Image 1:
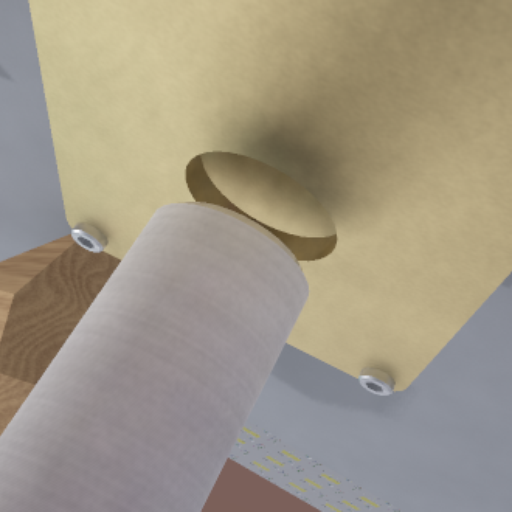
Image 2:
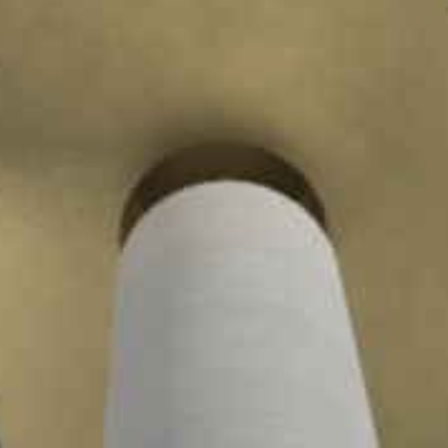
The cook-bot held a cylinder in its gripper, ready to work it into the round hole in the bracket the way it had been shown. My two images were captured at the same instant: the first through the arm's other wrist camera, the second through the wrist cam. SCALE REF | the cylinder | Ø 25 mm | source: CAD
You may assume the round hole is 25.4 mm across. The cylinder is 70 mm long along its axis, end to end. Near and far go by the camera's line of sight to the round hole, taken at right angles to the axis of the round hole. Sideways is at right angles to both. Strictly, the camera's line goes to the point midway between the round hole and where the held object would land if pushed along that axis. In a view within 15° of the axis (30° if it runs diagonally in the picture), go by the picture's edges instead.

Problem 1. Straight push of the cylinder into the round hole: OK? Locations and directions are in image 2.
Yes. It's lined up and straight, so guide it straight in.
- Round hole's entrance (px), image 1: (260, 209)
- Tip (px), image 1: (235, 249)
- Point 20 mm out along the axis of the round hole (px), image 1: (192, 322)
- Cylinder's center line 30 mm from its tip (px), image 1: (119, 446)
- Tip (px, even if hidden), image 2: (227, 277)
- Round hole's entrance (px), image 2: (223, 240)
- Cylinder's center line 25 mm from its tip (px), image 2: (237, 429)
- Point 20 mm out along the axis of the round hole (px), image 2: (232, 344)
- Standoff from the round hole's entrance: 7.7 mm
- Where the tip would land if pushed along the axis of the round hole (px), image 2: (224, 240)
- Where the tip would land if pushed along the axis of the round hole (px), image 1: (259, 209)

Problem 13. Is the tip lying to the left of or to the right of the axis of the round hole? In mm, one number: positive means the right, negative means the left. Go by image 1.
0.0

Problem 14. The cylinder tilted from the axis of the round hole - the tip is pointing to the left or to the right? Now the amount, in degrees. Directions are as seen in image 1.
0 degrees
